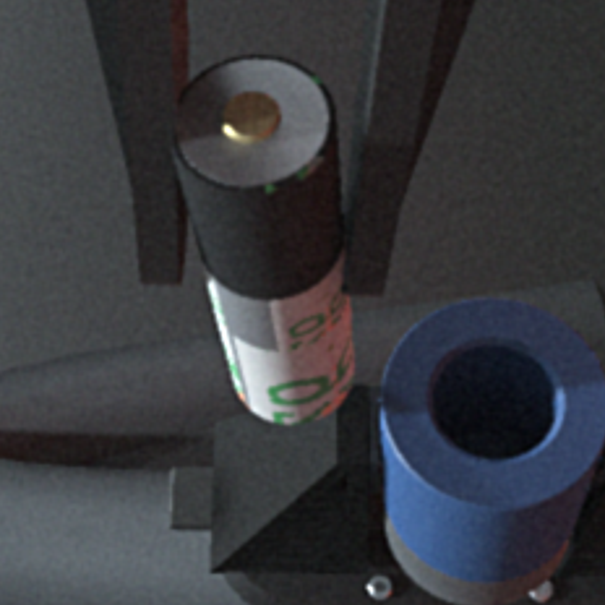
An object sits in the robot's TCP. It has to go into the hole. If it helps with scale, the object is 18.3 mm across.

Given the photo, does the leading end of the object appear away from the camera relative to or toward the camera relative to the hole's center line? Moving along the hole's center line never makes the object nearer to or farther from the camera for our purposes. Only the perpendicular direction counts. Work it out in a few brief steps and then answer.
Leading end at (293, 368), hole at (495, 398)
Gap along the axis ≈ 3.4 mm
Pushed straight in, it lands at (295, 377)
Its miss has a component of 22.2 px away from the camera
Scale that way ≈ 6.07 px/mm
Offset = 22.2 / 6.07 = 3.7 mm
So: Away
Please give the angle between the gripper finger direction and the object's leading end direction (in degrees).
13 deg
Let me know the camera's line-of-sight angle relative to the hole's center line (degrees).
23 deg
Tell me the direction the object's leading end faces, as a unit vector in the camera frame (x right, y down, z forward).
[0.07, 0.49, 0.87]
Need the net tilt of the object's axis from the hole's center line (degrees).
0 deg
